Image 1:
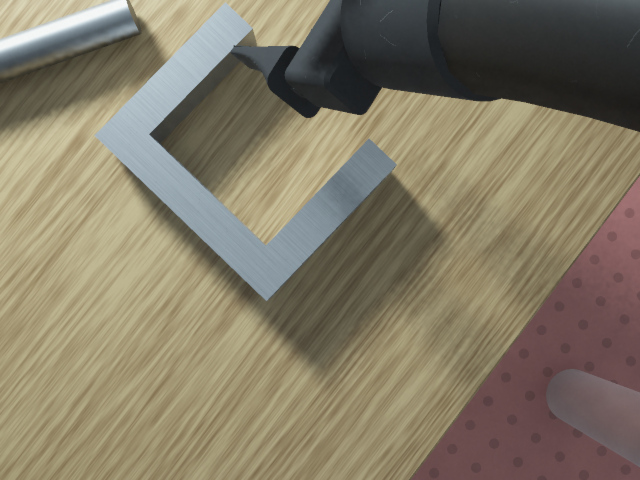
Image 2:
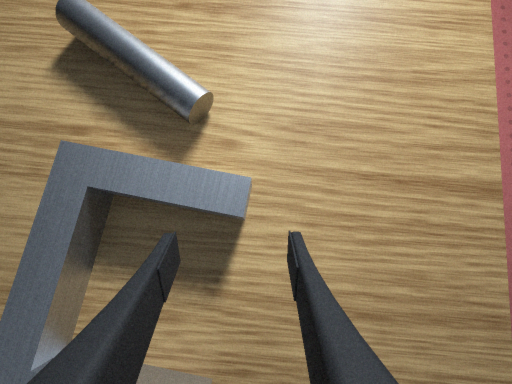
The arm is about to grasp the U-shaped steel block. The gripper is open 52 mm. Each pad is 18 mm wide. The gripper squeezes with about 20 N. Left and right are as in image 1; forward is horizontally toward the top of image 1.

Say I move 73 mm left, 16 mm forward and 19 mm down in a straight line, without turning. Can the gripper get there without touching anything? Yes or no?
Yes
